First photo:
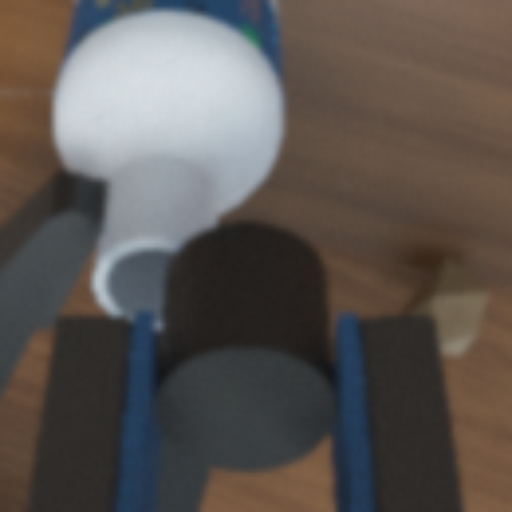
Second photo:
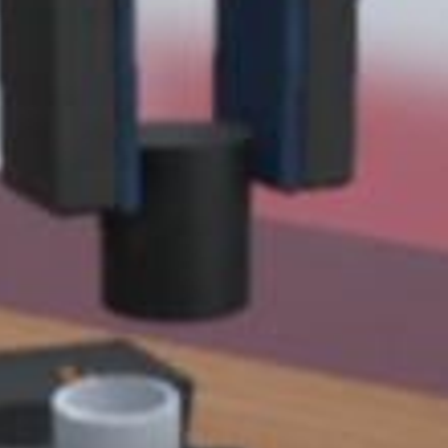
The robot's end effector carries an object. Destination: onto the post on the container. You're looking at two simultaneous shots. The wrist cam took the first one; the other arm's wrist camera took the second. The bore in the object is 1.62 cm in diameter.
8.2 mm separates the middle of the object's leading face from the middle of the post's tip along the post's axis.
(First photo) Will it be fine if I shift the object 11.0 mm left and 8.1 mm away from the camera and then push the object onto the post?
Yes. It's already straight, so go ahead.
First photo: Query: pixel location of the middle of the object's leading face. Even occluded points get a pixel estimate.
(246, 283)
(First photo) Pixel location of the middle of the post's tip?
(154, 286)
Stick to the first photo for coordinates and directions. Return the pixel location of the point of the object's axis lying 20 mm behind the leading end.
(245, 403)
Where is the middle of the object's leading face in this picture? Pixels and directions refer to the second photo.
(175, 301)
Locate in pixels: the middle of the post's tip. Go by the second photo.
(116, 396)
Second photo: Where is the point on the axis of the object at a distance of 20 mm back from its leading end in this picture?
(175, 144)
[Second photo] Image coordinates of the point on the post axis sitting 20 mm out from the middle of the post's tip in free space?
(114, 233)
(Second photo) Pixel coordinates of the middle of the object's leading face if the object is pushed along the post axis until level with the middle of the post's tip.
(175, 364)
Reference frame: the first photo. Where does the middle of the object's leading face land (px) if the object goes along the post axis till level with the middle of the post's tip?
(246, 239)
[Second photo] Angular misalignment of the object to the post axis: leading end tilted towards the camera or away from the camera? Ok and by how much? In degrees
0 degrees
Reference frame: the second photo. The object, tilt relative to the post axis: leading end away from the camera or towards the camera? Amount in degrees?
0 degrees
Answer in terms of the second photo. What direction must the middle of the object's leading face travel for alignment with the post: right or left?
Left
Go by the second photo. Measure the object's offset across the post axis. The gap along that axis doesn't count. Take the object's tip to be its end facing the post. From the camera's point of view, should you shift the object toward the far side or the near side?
The near side
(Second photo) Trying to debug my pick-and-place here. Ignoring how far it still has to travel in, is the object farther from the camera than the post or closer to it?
Farther
